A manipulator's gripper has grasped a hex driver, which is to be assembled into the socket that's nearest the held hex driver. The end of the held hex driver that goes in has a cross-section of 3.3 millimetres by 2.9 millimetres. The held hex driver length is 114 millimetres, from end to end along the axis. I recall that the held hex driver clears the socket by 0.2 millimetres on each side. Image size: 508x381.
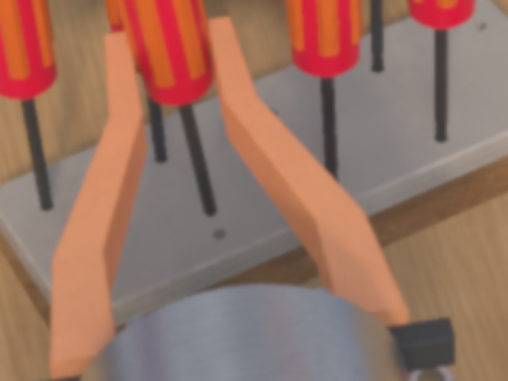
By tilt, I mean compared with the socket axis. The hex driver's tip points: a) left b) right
b
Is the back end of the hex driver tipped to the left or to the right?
left
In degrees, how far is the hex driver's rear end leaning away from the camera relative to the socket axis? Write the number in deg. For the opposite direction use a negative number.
-4
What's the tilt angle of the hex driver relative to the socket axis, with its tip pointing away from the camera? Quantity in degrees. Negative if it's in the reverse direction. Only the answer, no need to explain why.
4
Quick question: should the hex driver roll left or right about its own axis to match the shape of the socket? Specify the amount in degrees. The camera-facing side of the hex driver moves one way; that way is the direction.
Unclear from this view: somewhere between 8° left and 43° right. A closer look or another angle would help.
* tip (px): (211, 212)
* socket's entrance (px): (219, 234)
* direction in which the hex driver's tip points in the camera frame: [0.12, 0.62, 0.77]
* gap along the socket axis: 0.66 cm
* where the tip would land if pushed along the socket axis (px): (213, 231)
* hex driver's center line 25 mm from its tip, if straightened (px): (203, 138)
